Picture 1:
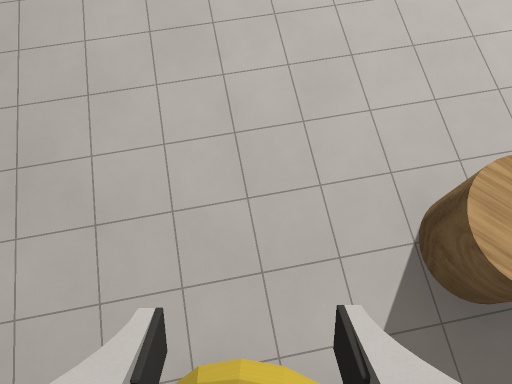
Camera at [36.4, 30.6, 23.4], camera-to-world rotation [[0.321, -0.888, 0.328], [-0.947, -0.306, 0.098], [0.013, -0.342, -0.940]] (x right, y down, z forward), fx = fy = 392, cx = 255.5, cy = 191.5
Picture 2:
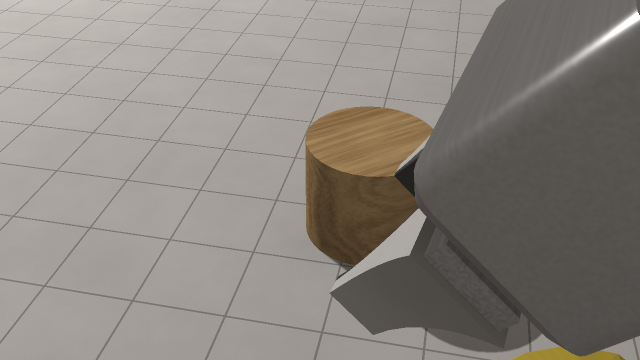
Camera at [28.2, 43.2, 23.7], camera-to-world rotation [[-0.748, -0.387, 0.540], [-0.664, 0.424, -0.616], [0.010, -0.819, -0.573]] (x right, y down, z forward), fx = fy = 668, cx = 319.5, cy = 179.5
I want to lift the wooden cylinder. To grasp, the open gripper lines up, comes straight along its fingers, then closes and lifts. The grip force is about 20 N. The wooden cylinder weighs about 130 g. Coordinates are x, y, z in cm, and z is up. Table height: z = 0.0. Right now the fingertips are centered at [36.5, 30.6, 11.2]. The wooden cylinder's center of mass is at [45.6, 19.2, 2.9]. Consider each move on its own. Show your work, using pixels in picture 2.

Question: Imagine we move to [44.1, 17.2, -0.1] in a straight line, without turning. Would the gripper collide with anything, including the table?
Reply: Path of the gripper's tip: [387, 240] to [408, 220]
Height above the table: 11.2 cm to -0.1 cm
After 10.6 cm, a finger hits the wooden cylinder at [410, 175].
Answer: Yes.

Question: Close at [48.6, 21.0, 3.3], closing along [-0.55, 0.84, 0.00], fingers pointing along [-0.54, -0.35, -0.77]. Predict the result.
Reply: Open fingertips: [299, 197] and [314, 146]
Their height above the table: 3.3 cm
Way in: clear.
The fingers overlap it by 0.9 cm from their tips.
They only catch its edge, so the first finger pushes it aside.
Answer: A finger catches its edge, and pushes it aside.
